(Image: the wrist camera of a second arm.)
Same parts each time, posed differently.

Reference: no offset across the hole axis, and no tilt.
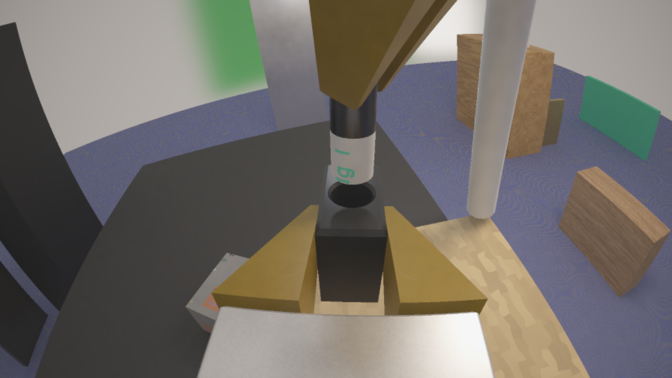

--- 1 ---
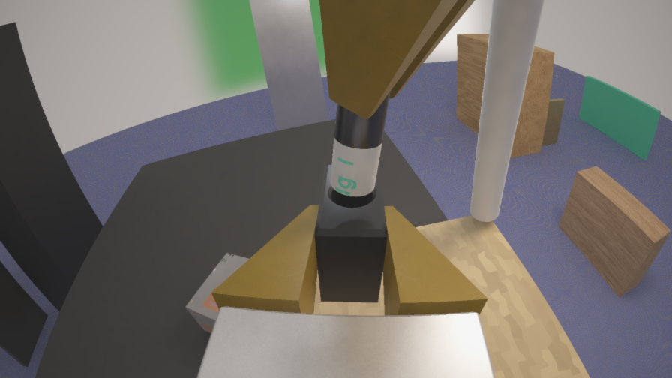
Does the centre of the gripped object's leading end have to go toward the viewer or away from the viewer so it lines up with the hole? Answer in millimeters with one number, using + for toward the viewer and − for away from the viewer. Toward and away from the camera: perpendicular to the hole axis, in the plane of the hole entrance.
-9.4
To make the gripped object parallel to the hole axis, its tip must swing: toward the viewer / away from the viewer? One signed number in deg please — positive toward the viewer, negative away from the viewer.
-1.1
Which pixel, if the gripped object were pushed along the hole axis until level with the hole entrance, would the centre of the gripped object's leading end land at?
(352, 203)

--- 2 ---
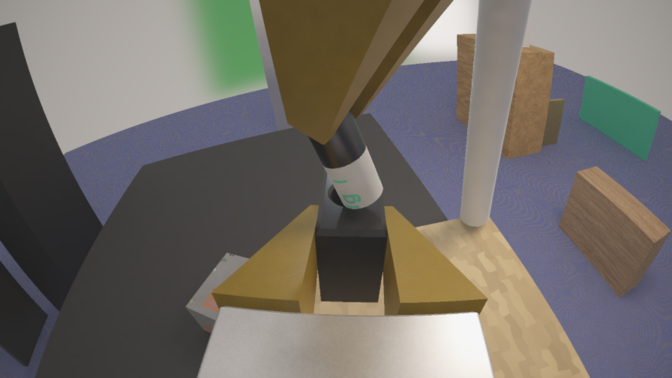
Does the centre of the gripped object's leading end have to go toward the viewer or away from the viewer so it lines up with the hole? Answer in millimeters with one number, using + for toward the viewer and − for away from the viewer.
-9.4
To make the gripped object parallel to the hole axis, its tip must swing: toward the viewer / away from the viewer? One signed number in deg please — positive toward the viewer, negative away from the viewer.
1.9
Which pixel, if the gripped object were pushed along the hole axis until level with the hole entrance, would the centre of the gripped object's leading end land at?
(362, 204)

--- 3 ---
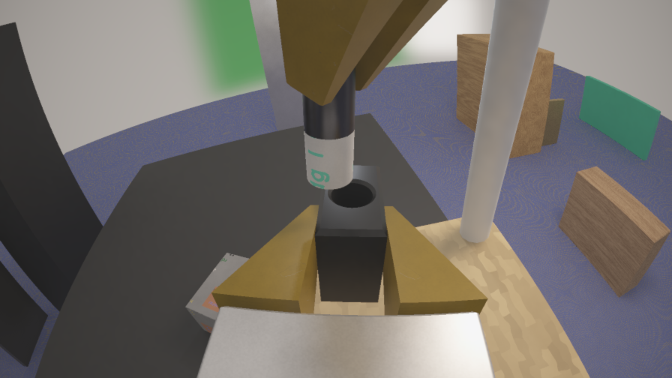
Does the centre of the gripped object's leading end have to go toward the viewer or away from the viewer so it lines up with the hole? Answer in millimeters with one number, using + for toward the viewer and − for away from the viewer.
-11.7
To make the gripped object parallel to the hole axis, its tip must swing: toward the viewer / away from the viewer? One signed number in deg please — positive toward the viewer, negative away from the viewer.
0.5
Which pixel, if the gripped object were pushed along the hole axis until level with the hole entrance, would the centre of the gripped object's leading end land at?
(331, 206)

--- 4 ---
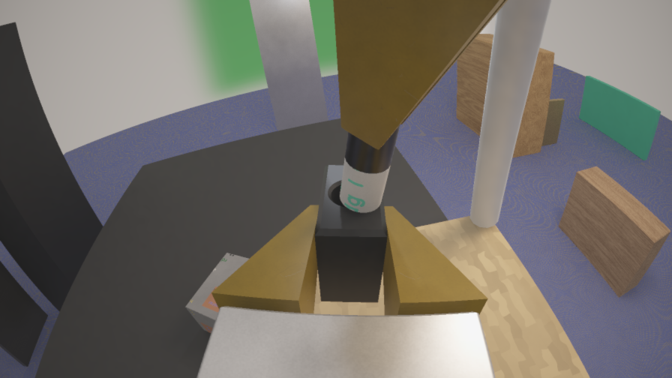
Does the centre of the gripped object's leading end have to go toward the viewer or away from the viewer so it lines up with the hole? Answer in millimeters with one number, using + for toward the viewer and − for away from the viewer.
-6.6
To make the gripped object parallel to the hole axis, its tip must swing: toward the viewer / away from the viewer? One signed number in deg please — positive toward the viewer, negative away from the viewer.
5.3
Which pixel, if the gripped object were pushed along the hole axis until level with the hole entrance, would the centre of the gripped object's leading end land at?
(360, 200)

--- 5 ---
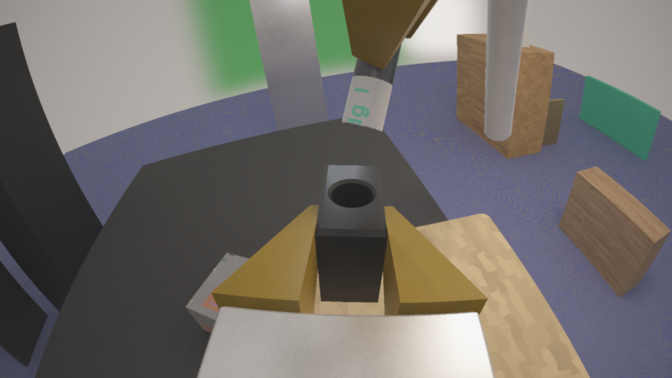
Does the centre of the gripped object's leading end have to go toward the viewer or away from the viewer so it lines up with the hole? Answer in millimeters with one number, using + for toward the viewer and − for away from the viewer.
14.8
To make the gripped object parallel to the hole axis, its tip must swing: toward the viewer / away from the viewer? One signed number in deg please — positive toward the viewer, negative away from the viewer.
-28.6
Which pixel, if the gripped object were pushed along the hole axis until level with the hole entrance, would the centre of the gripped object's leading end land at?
(360, 176)
